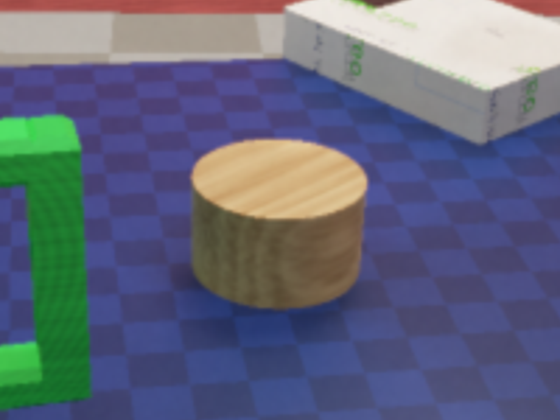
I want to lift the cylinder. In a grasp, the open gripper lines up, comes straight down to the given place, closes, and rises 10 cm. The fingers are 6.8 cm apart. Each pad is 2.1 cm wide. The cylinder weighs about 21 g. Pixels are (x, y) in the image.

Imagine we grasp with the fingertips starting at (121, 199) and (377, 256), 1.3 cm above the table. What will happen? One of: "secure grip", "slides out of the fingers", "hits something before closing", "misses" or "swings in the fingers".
secure grip
